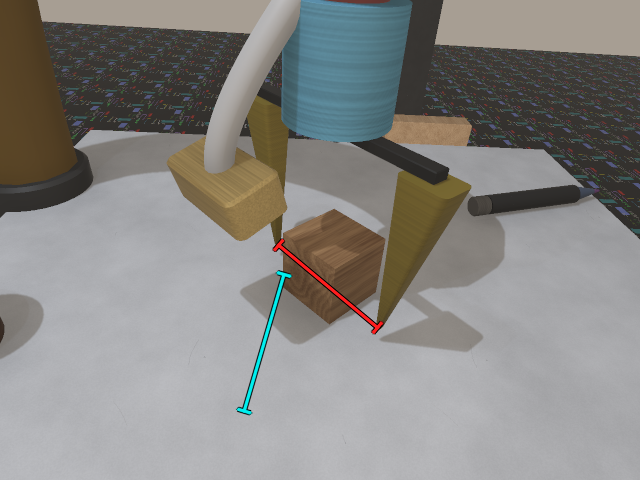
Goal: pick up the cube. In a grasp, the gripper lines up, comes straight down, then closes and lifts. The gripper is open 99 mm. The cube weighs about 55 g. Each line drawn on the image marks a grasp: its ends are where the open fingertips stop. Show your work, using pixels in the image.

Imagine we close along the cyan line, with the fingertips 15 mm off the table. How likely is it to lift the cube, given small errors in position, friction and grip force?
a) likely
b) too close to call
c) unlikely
Open fingertips: [244, 411] and [283, 274]
Way in: a finger hits the cube at [287, 235].
Answer: c
